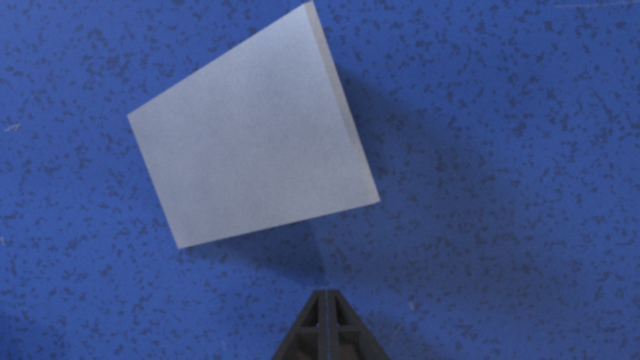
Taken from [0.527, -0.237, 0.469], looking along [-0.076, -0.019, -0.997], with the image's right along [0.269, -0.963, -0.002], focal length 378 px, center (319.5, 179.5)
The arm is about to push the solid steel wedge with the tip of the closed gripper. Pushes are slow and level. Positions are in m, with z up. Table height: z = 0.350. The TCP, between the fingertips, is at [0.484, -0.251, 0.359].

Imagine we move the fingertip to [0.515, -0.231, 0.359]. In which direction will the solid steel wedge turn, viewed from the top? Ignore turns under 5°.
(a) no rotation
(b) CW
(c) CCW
a
